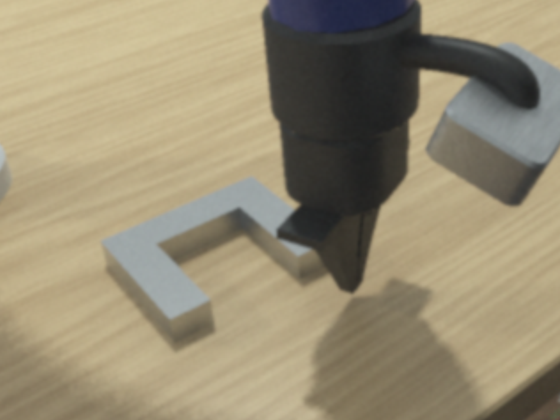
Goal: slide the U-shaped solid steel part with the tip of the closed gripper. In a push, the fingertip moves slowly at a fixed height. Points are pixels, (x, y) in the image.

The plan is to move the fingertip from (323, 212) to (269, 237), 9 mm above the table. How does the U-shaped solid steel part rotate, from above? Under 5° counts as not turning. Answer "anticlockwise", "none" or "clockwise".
clockwise
